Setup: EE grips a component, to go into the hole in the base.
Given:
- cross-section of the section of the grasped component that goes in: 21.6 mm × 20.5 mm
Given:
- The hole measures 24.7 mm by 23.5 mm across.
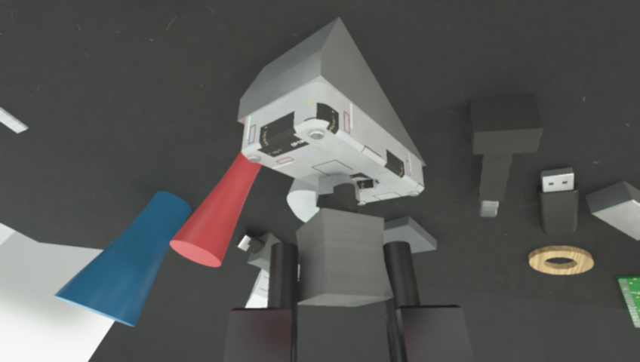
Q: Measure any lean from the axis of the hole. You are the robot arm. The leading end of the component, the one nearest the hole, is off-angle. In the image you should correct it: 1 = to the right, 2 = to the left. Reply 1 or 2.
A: 1
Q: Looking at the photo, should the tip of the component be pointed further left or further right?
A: It should be pointed further right.
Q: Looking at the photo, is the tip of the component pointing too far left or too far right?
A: It's pointing too far left.
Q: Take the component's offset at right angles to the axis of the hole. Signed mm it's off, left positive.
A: 9.7 mm
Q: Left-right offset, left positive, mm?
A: 9.7 mm
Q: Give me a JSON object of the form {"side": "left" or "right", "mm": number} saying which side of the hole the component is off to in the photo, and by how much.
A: {"side": "left", "mm": 9.7}
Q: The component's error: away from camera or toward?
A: Toward the camera.
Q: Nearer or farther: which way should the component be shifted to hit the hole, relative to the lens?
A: Farther
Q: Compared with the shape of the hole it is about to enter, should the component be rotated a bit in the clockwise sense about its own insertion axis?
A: Yes
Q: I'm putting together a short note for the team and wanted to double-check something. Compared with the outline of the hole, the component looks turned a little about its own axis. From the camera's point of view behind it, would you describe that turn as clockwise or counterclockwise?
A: Counterclockwise
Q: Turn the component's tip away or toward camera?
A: toward
